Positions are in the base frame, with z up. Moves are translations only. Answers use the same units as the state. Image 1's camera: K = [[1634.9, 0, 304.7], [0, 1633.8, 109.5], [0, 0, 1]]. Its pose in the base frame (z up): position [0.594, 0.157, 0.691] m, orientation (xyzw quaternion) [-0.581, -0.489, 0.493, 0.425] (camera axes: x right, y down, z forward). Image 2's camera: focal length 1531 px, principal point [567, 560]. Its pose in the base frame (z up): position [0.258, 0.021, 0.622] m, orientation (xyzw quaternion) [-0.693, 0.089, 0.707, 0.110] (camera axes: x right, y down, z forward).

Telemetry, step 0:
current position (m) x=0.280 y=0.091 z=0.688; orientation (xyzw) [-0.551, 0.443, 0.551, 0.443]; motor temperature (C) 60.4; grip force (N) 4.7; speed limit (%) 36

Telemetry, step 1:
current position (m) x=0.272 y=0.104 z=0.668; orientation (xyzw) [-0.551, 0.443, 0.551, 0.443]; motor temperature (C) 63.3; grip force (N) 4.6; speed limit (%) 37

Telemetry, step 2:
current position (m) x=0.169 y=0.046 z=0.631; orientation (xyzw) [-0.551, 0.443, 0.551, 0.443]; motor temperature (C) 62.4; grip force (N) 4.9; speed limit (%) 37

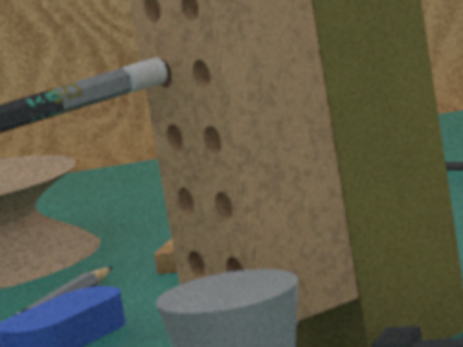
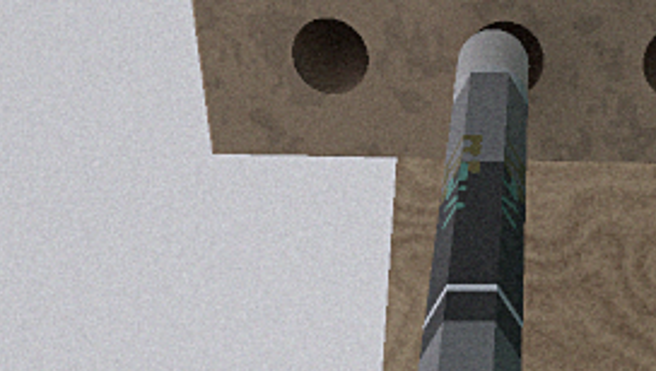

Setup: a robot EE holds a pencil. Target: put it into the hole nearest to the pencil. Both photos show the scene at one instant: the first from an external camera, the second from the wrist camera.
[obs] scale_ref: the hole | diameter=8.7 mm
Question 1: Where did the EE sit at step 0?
x=0.280 y=0.091 z=0.688
